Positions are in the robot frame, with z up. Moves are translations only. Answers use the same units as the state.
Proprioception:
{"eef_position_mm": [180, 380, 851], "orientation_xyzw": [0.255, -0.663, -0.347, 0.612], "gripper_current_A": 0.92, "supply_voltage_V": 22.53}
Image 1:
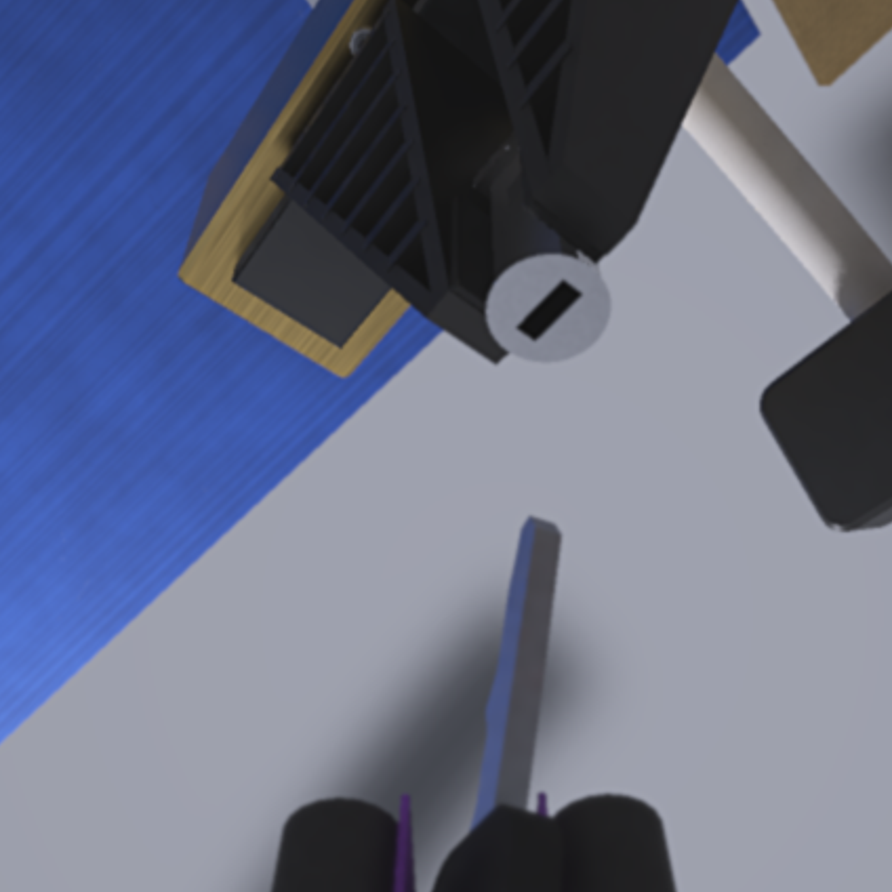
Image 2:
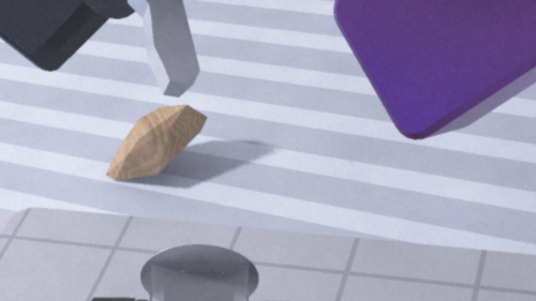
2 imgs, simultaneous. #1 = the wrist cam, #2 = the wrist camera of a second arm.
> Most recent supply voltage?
22.53 V
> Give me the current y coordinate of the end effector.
380
